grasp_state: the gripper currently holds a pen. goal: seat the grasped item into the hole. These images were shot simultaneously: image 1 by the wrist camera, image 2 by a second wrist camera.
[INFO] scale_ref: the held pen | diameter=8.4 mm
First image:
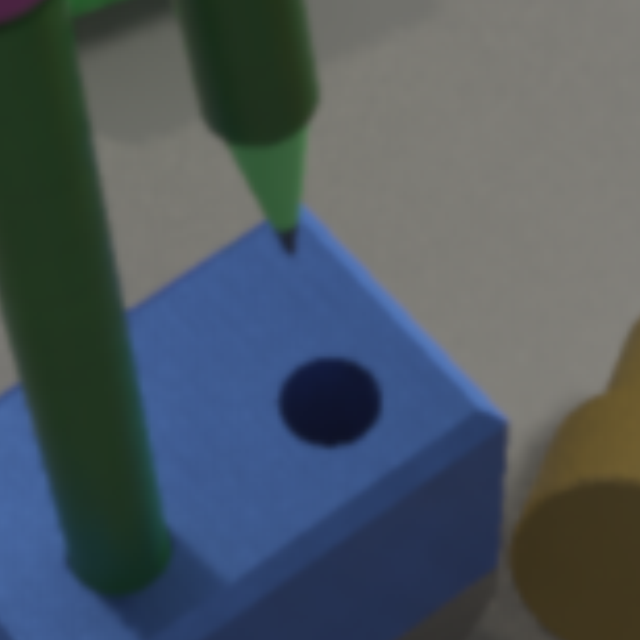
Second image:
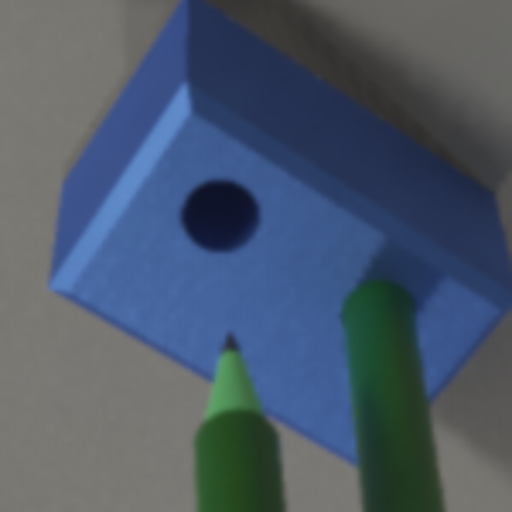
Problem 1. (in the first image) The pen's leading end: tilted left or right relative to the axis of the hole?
Right
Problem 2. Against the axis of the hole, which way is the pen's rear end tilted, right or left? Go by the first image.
Left
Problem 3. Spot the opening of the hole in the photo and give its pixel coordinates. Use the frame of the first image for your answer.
(330, 401)
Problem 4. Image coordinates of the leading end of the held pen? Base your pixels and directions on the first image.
(290, 251)
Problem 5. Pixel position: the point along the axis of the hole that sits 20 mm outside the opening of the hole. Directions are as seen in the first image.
(323, 268)
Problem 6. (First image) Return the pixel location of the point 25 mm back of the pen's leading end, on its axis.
(247, 41)
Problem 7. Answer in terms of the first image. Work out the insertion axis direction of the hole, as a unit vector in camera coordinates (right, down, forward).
[0.05, 0.46, 0.89]
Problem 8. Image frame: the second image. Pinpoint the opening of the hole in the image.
(220, 216)
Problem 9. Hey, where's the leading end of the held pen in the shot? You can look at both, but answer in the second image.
(230, 335)
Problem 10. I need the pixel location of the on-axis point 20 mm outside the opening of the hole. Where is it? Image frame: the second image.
(221, 303)
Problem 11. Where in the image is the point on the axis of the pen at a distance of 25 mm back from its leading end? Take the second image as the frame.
(239, 483)
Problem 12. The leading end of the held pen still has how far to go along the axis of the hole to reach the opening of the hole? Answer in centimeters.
2.26 cm
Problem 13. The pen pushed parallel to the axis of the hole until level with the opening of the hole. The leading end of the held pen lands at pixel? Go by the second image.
(228, 234)
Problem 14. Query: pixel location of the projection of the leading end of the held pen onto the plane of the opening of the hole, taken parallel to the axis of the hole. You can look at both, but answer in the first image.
(301, 404)
